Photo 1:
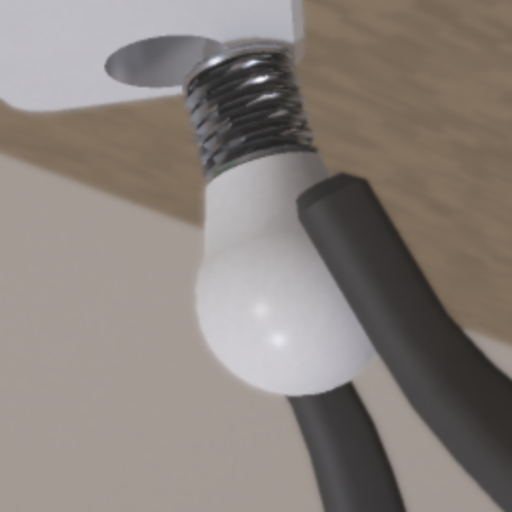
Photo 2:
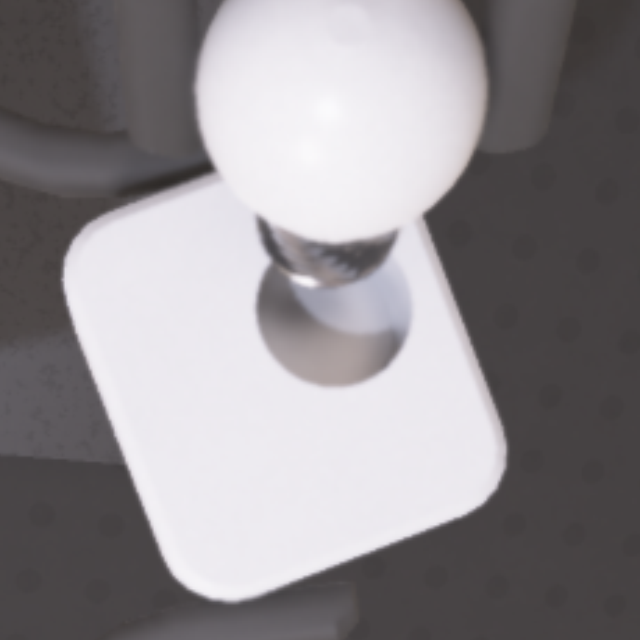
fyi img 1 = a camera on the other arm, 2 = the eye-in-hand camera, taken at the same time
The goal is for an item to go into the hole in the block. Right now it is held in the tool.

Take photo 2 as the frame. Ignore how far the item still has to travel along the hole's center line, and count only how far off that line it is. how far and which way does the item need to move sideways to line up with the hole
0.9 mm right
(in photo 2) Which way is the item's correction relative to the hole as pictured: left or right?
Right
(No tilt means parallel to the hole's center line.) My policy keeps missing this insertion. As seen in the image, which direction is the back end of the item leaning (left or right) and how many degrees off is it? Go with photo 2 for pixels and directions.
Left, 4 degrees
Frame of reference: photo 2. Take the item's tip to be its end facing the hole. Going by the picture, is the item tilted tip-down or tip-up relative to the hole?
tip-down
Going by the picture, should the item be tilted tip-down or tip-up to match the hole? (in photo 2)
tip-up
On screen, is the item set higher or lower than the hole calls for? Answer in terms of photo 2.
higher
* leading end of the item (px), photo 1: [236, 69]
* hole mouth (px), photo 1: [167, 62]
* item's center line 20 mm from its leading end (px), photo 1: [276, 225]
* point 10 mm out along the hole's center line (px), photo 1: [173, 142]
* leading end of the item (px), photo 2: [326, 220]
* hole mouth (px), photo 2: [334, 308]
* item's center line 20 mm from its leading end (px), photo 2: [336, 135]
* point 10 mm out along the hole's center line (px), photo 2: [346, 291]
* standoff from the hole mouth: 1.1 mm
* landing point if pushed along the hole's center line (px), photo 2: [325, 222]
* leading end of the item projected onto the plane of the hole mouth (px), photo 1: [235, 60]
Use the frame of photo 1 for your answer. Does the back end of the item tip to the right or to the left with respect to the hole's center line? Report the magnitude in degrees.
right, 9°
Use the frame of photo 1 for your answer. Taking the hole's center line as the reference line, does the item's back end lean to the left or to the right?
right
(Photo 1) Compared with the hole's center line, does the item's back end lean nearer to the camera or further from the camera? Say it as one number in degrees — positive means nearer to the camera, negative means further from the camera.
1
